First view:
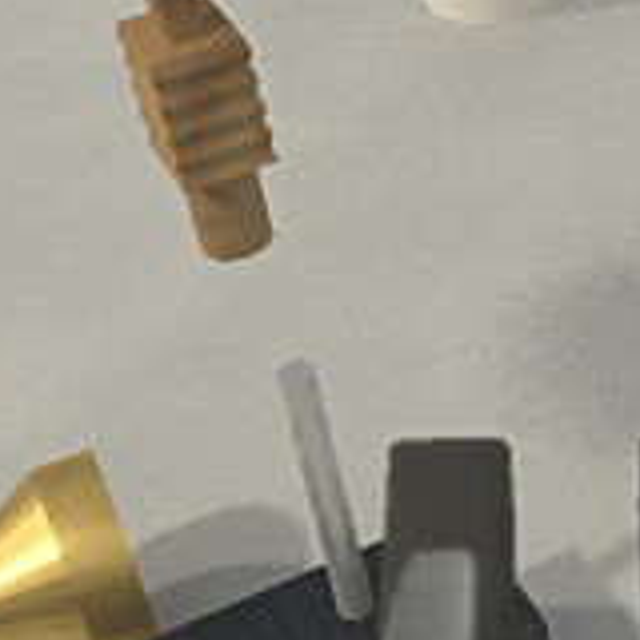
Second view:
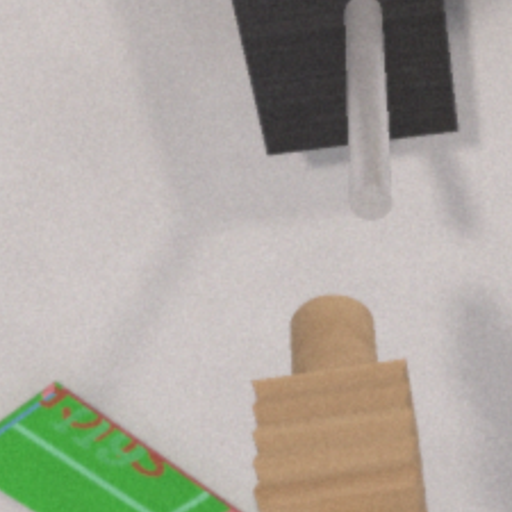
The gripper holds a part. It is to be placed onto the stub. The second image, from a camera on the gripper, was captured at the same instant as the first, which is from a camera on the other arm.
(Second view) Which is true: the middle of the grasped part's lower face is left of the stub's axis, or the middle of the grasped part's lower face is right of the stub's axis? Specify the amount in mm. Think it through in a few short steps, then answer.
Leading end at (332, 325), stub at (371, 203)
Gap along the axis ≈ 26.8 mm
Pushed straight on, it lands at (330, 182)
Its miss has a component of 40.1 px left
Scale that way ≈ 7.96 px/mm
Offset = 40.1 / 7.96 = 5.0 mm
Final answer: left, 5.0 mm
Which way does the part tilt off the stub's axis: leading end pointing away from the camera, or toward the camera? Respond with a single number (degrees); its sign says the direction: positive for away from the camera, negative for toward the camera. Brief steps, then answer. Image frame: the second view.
If it were straight, the part would be seen about 42° from end-on
It's seen about 41° from end-on
Its back end leans 42 - 41 = 1° toward the camera, so its leading end points away from the camera
Final answer: +1
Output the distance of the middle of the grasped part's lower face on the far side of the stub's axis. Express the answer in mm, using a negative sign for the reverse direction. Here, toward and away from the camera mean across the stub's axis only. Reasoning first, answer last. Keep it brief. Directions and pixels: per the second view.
The second view: leading end at (332, 325), stub at (371, 203)
The first view: leading end at (237, 242), stub at (295, 372)
Let g be the gap along the axis, d the offset away from the second view's camera, and s the offset to the right in the second view
s ≈ -5.0 mm
In the second view it looks 13.3 mm out along the axis: 0.6 g + 0.8 d + 0.02 s = 13.3
In the first view it looks 18.2 mm out along the axis: 0.8 g + 0.04 d + 0.6 s = 18.2
Solving: g = 26.7 mm, d = -3.2 mm
Final answer: -3.2
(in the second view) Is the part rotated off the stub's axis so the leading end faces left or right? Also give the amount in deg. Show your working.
Leading end at (332, 325)
20 mm back along its center line: (340, 453)
If it were straight, that would be at (333, 454)
The difference has a component of 7.3 px right
At about 9.71 px/mm, that's 7.3 / 9.71 = 0.8 mm
Its back end leans asin(0.8 / 20) = 2° that way, so its leading end points left
Final answer: left, 2°
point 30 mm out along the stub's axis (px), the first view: (249, 195)
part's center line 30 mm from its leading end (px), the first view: (181, 36)
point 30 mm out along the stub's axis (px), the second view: (377, 365)
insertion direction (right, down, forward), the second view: [-0.04, -0.73, 0.68]
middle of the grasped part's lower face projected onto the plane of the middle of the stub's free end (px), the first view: (280, 400)
